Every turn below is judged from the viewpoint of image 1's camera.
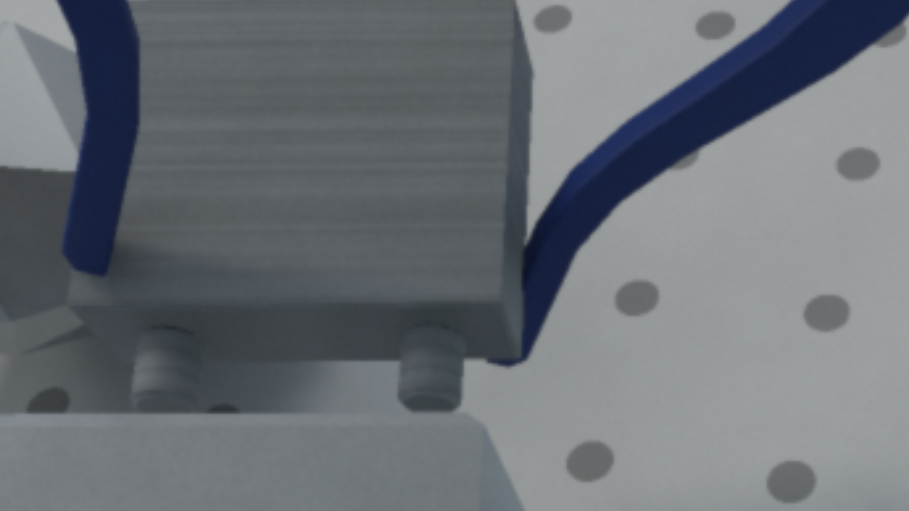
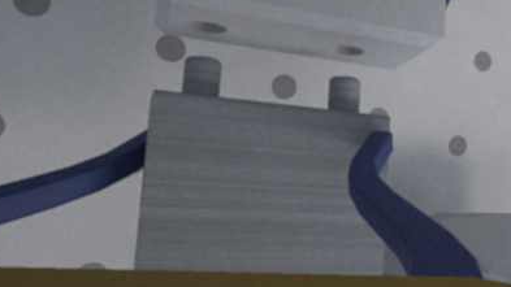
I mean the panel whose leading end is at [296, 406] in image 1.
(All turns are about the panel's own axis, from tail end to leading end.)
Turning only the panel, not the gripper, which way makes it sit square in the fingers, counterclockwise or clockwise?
Clockwise

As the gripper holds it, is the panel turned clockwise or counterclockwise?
Counterclockwise
